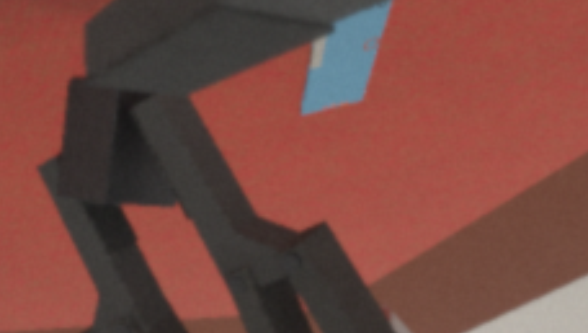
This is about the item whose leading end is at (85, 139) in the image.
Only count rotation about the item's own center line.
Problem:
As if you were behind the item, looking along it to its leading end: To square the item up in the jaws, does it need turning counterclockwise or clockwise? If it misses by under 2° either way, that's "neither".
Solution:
clockwise
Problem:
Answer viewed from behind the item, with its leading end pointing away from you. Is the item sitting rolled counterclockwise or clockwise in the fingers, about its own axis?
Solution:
counterclockwise
